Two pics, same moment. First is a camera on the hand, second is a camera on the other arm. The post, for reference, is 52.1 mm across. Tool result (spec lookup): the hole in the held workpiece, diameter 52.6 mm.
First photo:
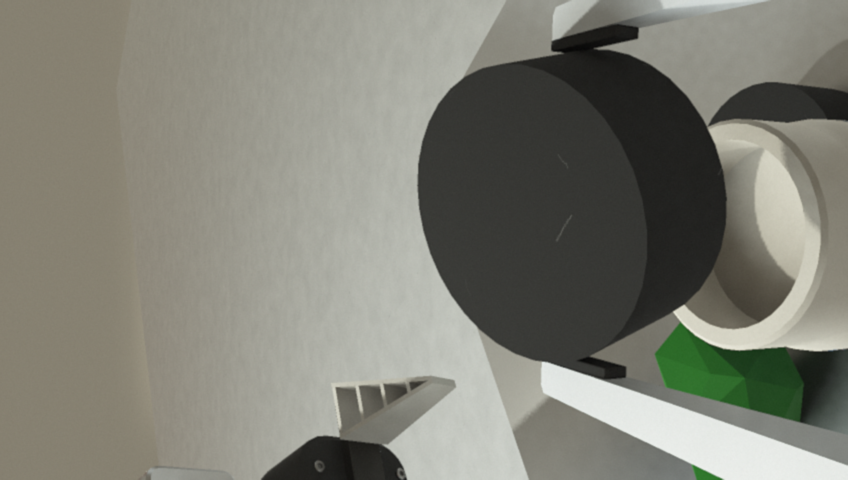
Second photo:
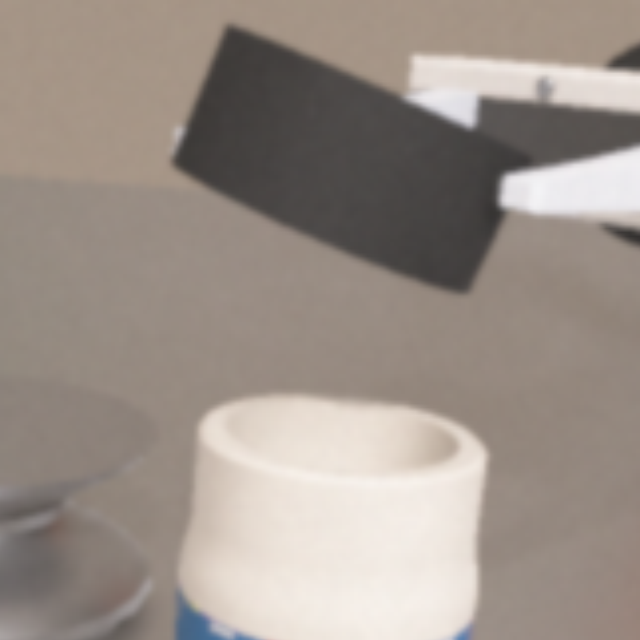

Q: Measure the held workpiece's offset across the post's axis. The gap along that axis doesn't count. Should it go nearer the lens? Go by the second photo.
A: Yes
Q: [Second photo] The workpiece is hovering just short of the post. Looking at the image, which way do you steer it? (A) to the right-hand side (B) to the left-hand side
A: A
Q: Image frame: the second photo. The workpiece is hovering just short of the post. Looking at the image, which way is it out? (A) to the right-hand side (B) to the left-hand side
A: B
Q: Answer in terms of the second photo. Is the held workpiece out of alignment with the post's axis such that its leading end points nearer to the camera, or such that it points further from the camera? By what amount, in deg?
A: 4° nearer
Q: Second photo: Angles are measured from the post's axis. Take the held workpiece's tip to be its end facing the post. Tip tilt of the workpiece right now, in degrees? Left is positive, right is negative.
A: +19°
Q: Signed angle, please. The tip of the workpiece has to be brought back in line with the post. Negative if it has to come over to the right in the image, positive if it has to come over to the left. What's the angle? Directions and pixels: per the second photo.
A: -19°
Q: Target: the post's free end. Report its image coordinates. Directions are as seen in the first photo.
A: [726, 234]
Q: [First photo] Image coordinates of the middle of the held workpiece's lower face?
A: [600, 190]
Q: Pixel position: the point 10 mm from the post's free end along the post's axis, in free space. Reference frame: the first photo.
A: [693, 234]
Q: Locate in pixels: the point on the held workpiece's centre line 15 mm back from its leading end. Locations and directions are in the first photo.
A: [553, 206]
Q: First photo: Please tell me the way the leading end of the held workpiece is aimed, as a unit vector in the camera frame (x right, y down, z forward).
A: [0.74, -0.24, 0.63]
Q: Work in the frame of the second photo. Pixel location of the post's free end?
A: [342, 433]
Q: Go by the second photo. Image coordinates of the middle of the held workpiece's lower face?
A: [319, 226]
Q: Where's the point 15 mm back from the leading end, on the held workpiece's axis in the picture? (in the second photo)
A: [355, 147]
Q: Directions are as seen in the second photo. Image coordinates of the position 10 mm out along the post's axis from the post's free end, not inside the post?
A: [347, 379]
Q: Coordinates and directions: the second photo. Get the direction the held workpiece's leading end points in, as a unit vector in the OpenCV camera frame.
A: [-0.39, 0.89, 0.25]
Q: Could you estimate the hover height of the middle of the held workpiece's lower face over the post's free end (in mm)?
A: 36.0
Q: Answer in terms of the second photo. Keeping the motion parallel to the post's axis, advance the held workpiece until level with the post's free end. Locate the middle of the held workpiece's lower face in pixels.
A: [301, 421]
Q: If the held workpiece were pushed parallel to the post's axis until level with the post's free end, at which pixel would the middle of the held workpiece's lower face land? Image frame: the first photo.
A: [728, 194]
